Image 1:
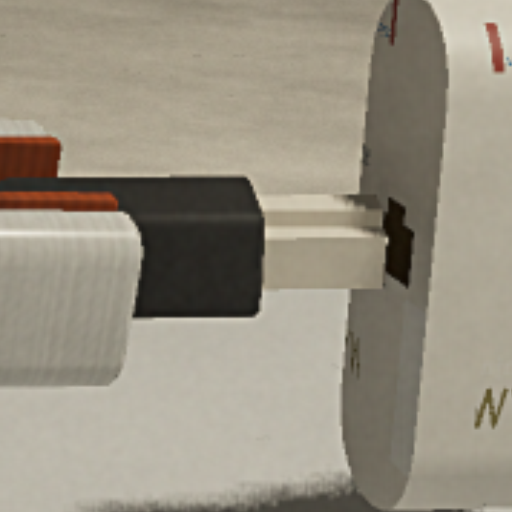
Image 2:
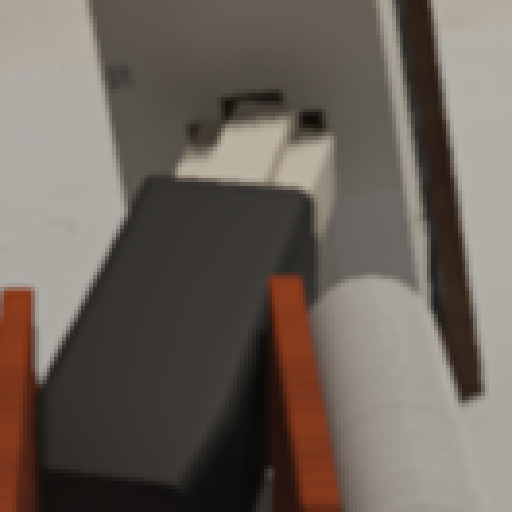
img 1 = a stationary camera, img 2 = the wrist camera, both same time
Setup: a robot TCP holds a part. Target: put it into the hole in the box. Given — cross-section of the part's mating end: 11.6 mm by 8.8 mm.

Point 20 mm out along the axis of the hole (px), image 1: (236, 247)
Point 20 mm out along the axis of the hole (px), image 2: (246, 262)
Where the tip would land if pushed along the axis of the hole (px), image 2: (270, 144)
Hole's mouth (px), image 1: (393, 247)
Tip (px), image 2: (269, 157)
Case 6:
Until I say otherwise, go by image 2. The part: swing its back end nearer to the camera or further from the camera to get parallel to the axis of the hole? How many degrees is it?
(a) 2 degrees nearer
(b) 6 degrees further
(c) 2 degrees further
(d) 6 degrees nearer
d
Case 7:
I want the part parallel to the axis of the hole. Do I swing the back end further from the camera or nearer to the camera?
Nearer
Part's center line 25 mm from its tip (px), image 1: (171, 246)
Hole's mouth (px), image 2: (260, 153)
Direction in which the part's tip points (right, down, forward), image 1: [1.00, -0.01, 0.09]
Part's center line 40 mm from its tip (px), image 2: (152, 438)
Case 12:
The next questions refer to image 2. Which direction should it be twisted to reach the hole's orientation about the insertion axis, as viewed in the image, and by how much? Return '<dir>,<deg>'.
counterclockwise,8
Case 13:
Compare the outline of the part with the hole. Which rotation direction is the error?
Clockwise
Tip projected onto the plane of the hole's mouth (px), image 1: (396, 244)
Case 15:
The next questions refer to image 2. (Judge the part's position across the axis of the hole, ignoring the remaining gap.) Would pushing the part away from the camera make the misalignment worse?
No
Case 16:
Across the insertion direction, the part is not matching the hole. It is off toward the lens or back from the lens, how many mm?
Toward the lens, 1 mm.
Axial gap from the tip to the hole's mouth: 2 mm
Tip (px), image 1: (377, 244)
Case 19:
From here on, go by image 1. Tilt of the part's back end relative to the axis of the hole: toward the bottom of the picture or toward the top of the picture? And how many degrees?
Down, 1 degree
